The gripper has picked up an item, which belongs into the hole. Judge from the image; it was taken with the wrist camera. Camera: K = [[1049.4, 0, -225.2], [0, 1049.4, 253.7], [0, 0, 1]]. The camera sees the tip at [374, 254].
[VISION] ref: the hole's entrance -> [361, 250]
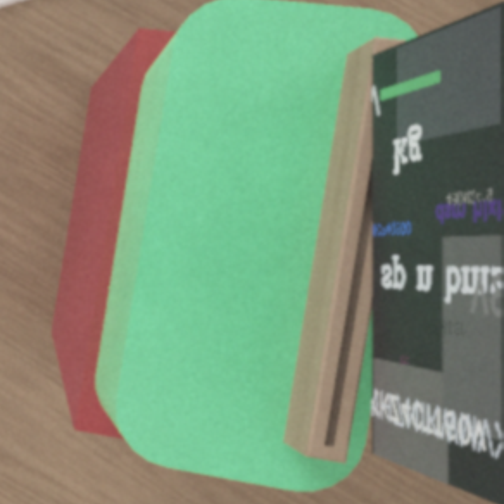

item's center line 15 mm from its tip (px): [431, 254]
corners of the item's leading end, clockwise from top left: [371, 65], [378, 65], [378, 443], [371, 442]
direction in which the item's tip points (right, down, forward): [0.10, 0.00, 0.99]
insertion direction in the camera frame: [0.21, 0.01, 0.98]
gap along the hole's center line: 0.4 mm
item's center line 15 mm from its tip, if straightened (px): [417, 253]
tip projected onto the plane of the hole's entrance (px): [373, 254]
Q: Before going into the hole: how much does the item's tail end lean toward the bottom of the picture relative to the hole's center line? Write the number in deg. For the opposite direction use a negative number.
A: +0.6
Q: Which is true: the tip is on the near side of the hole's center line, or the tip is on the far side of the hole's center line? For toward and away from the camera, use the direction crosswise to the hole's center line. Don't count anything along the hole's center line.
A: far side
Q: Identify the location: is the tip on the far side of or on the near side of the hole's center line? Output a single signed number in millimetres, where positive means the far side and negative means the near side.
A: +1.5
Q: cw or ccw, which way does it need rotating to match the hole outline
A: cw
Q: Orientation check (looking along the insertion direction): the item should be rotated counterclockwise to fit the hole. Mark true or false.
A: False
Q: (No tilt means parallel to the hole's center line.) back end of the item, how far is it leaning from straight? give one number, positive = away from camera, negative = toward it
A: +6.2°
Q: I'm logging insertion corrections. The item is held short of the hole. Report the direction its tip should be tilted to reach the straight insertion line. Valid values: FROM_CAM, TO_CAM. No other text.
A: FROM_CAM
